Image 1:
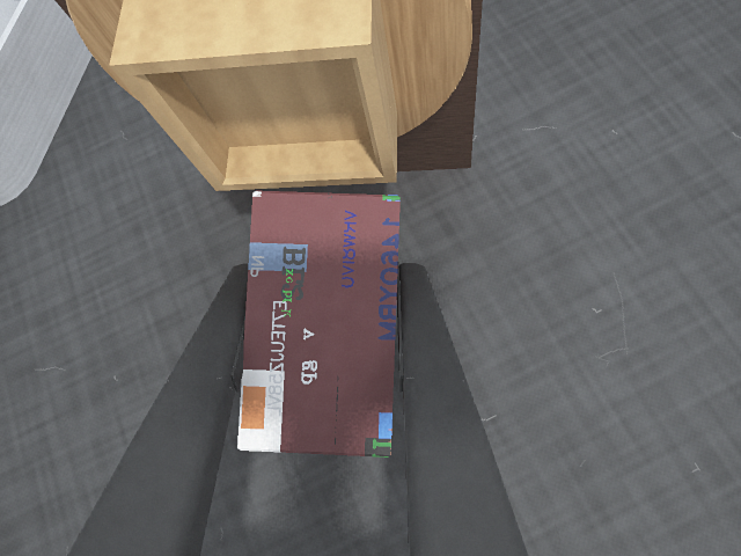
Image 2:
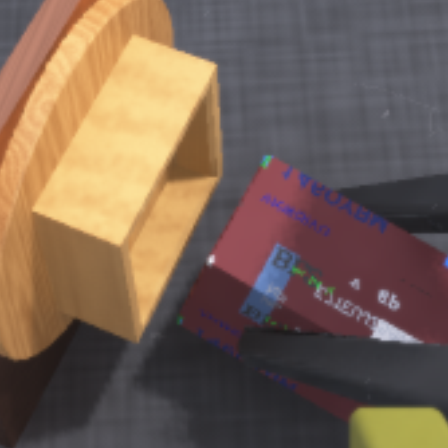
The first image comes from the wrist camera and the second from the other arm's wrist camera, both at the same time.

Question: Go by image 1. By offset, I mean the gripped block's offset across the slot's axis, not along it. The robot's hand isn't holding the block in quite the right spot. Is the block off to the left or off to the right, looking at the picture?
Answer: It's off to the right.
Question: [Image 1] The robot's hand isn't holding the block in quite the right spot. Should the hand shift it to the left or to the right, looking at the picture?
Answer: It should shift it to the left.
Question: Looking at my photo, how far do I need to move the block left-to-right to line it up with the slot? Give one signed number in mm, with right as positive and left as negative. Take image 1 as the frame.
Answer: -14 mm
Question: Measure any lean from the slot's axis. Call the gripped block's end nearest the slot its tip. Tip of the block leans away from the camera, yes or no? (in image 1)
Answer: No
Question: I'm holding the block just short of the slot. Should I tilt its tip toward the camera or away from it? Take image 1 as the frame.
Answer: Away from the camera.
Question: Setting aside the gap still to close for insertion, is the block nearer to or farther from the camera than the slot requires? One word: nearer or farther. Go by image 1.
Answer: farther
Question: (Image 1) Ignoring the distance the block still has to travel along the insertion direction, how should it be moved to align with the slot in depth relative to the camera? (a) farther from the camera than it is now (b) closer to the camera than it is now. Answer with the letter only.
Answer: b
